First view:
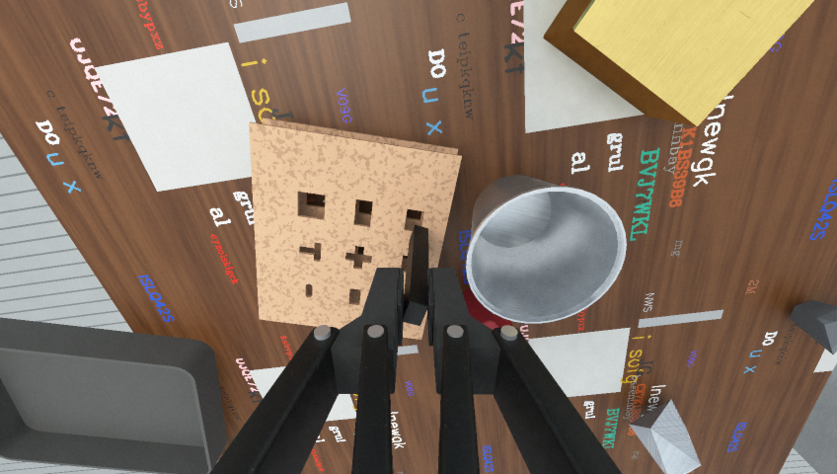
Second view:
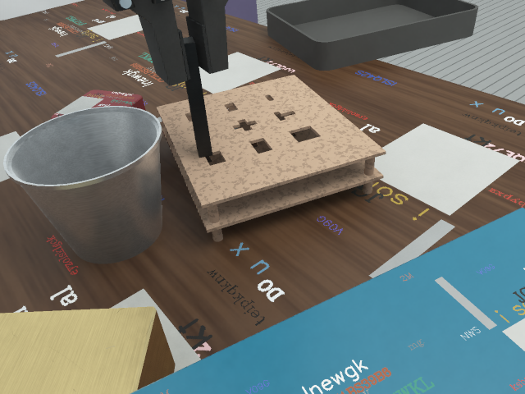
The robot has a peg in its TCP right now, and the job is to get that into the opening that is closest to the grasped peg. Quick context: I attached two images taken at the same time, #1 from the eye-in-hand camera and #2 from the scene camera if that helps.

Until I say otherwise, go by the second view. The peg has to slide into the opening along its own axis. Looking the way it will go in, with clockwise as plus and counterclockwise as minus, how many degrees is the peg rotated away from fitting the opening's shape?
+8°

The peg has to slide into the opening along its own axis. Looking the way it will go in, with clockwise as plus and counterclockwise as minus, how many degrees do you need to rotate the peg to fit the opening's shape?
-8°

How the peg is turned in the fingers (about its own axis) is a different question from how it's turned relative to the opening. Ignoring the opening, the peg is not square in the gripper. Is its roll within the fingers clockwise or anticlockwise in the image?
Clockwise

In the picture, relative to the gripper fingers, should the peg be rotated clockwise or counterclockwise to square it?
It should be rotated counterclockwise.

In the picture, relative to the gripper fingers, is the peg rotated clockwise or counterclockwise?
It's rotated clockwise.

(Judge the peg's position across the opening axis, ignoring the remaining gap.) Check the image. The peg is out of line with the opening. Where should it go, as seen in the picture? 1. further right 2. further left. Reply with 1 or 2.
1

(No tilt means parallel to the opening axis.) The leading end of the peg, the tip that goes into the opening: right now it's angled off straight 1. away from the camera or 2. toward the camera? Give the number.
2

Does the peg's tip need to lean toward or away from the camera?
It needs to lean away from the camera.

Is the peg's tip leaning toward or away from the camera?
It's leaning toward the camera.

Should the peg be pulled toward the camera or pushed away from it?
pulled

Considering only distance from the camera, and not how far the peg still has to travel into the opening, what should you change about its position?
Move it closer to the camera

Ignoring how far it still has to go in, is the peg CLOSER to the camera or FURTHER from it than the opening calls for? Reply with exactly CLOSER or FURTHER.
FURTHER
